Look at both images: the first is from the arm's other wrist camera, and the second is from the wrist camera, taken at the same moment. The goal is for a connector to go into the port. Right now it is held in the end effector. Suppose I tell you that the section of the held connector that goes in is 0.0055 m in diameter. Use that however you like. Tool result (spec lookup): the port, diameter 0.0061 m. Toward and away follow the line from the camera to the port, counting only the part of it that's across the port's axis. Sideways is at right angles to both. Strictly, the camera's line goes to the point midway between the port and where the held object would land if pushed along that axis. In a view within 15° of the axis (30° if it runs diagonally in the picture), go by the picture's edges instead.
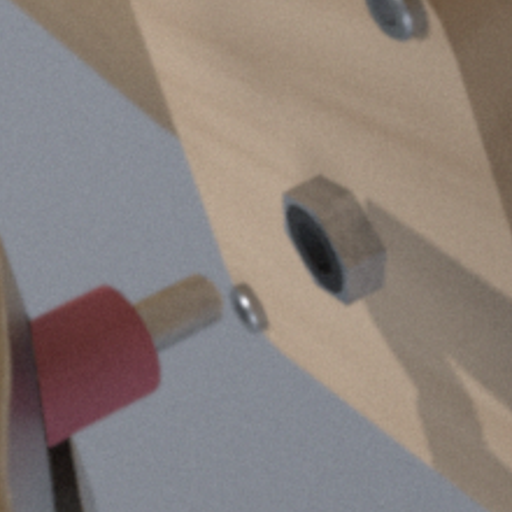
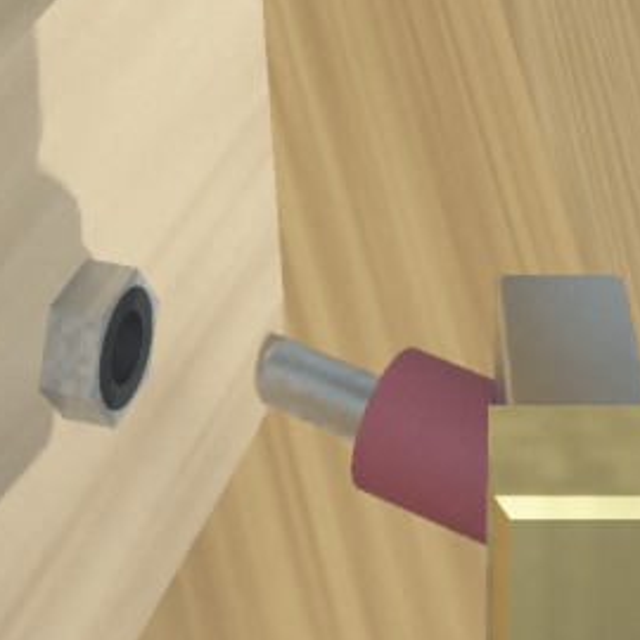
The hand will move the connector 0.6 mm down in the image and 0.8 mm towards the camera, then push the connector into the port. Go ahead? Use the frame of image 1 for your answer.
Not yet. Tilt the connector's rear end 11.7 degrees away from the camera, pivoting on its tip. Then make that move, and slide it straight in.
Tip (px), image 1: (211, 295)
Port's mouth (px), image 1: (314, 248)
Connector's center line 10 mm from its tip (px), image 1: (133, 334)
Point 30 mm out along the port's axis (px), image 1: (65, 377)
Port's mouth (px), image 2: (126, 347)
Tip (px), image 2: (268, 367)
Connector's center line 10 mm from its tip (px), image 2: (376, 413)
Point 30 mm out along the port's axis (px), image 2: (478, 414)
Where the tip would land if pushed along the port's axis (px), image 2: (131, 341)
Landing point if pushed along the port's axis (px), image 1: (309, 244)
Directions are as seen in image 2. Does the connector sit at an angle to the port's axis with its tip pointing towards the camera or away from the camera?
Away
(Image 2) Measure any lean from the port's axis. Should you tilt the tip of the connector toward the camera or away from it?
toward
